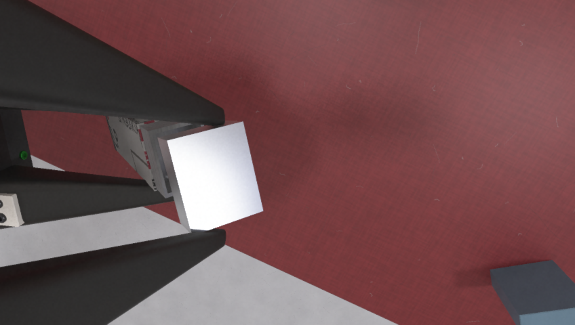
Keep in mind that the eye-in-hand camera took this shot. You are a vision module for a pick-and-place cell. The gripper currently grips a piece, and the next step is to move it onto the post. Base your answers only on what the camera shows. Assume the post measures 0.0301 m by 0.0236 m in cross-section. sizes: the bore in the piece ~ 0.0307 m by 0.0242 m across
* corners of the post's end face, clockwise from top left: [147, 131], [202, 117], [216, 181], [165, 198]
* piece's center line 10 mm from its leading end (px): [210, 174]
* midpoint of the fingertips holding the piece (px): [218, 177]
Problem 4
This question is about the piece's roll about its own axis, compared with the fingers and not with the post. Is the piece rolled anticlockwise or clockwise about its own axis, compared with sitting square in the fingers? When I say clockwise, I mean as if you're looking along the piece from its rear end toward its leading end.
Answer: anticlockwise
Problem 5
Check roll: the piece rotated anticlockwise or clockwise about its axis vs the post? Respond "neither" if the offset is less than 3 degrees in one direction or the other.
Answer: neither
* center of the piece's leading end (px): [203, 171]
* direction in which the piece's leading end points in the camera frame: [-0.43, -0.11, 0.90]
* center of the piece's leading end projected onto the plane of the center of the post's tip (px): [183, 157]
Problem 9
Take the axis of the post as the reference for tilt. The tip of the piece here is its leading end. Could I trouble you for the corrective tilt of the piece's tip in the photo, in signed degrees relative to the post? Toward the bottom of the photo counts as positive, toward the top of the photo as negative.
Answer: -7°
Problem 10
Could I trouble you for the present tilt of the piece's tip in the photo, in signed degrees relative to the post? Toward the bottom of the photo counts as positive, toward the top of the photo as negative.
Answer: +7°
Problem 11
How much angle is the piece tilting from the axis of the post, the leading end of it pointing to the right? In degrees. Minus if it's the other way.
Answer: 4
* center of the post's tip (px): [183, 157]
